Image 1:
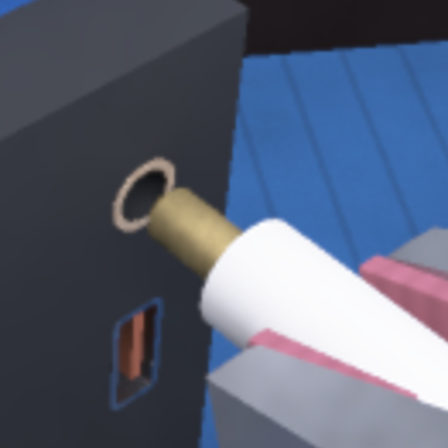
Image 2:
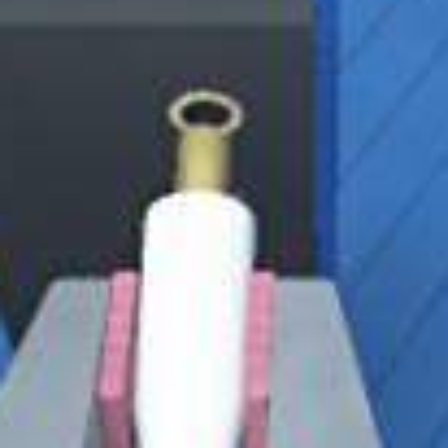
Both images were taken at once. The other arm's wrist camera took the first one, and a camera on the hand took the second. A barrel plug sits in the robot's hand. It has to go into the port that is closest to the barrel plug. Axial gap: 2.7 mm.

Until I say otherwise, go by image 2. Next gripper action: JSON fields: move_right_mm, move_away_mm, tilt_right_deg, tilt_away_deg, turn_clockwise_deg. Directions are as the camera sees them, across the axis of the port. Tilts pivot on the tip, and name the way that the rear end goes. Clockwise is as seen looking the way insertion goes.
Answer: {"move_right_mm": -0.1, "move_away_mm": 0.1, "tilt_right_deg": 0, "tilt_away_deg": 0, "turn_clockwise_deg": 0}

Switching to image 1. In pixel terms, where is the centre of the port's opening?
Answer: (144, 195)

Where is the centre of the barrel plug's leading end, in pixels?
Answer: (164, 209)

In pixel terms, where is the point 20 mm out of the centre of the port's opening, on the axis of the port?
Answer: (297, 313)

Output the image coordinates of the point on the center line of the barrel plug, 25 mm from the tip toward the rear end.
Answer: (362, 363)

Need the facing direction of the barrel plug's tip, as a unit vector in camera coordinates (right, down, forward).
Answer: [-0.64, -0.60, 0.48]

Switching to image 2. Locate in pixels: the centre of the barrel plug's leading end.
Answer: (205, 134)

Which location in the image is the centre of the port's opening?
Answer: (205, 114)

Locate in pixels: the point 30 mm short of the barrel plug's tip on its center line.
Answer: (191, 390)

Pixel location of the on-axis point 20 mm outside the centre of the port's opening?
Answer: (198, 276)

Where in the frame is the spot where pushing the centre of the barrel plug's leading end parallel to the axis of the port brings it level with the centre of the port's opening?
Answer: (206, 114)

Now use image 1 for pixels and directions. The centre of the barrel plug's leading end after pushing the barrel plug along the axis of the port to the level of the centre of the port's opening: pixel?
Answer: (144, 194)
